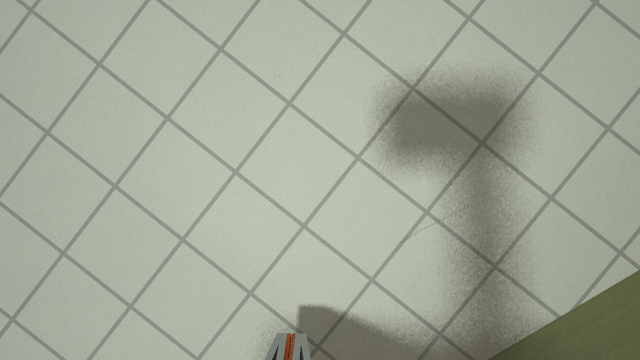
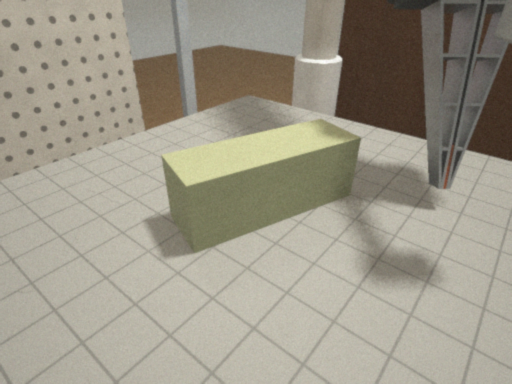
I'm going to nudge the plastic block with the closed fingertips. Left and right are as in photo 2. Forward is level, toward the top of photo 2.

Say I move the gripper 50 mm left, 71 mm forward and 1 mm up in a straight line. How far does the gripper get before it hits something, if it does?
All the way
